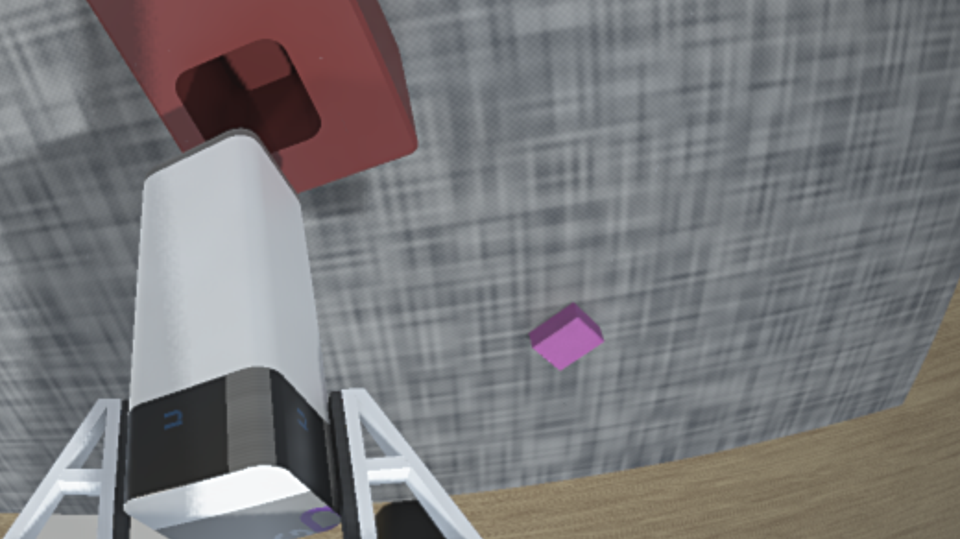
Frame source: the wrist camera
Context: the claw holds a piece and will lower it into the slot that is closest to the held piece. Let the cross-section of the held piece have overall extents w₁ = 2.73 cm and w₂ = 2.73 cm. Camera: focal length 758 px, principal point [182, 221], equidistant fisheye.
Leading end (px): [223, 191]
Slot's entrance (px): [248, 105]
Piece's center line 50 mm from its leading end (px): [231, 382]
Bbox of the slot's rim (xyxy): [167, 31, 328, 171]
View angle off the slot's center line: 29°
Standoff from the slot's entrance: 23.9 mm
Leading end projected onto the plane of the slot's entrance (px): [234, 134]
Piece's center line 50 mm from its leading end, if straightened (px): [188, 362]
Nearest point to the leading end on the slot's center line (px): [238, 159]
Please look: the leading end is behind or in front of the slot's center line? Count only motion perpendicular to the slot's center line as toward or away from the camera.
Behind
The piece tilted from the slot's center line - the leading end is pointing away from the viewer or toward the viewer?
Toward
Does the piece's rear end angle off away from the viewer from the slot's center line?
Yes
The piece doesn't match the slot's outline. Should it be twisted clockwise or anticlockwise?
clockwise
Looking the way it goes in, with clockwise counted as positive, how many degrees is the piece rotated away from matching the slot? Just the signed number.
-2
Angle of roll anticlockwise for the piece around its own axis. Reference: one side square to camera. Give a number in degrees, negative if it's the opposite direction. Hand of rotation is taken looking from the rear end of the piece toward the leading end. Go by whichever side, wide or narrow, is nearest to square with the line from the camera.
28
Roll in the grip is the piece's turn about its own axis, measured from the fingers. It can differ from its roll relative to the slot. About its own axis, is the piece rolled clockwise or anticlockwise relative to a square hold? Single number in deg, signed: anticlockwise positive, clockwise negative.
28
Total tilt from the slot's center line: 10°
